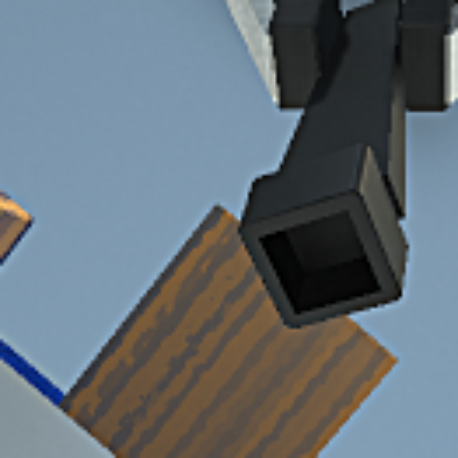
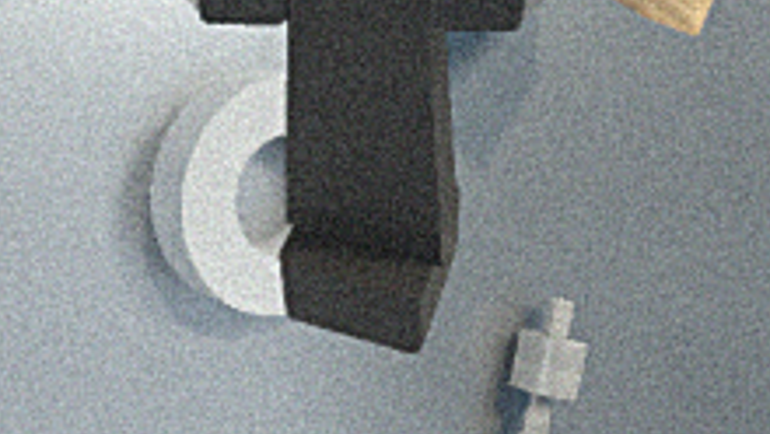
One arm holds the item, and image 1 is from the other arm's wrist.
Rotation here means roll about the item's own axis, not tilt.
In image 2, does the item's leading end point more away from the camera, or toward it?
Away

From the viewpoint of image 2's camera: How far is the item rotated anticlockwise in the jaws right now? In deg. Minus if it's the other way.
-18.2

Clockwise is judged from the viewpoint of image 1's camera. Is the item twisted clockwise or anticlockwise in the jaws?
Anticlockwise

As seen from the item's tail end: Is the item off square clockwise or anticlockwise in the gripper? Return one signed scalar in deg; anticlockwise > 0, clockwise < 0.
-18.2
